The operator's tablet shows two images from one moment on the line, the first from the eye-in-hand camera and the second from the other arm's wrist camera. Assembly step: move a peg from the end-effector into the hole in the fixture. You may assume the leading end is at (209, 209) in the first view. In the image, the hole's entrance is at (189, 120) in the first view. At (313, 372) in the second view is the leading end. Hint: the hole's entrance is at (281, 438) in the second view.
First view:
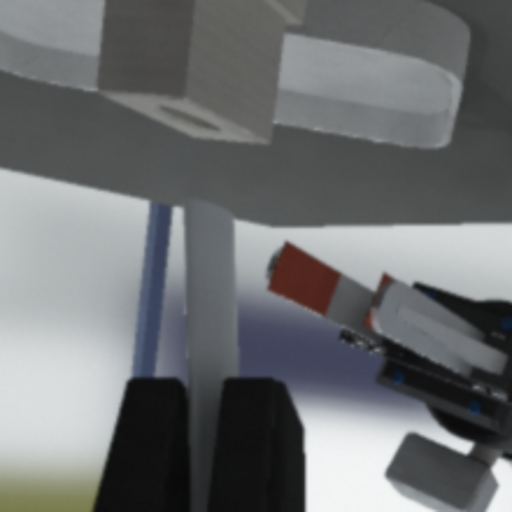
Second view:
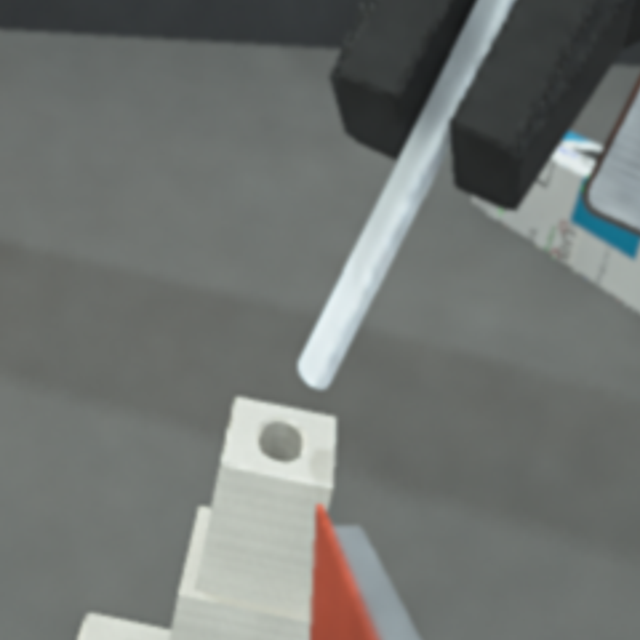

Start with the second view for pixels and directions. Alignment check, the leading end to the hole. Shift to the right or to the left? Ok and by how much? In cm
left, 0.22 cm

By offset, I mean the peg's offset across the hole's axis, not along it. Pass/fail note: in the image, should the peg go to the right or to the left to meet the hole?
To the left

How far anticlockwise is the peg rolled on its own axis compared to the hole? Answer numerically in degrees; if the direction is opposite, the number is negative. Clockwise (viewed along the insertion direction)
+1

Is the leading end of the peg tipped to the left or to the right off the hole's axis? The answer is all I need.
left

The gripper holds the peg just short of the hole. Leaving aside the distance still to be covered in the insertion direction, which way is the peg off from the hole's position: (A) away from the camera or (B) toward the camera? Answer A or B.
B

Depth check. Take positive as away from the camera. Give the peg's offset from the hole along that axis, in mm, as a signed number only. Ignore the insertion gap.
-4.7

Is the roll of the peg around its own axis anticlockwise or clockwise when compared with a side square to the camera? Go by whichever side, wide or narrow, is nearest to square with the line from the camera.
anticlockwise

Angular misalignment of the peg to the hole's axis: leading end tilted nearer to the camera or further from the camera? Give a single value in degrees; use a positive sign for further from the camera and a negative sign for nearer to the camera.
-6

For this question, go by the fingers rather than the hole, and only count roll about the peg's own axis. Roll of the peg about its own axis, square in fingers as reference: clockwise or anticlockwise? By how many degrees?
anticlockwise, 19°
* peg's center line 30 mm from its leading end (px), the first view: (214, 392)
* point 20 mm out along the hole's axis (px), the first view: (175, 250)
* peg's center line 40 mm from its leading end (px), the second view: (457, 85)
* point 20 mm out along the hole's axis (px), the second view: (312, 304)
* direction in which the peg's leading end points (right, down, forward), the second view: [-0.38, 0.83, 0.40]
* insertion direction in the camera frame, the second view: [-0.15, 0.87, 0.47]
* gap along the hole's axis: 1.24 cm
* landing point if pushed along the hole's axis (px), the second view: (294, 455)
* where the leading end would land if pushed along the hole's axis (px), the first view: (218, 130)
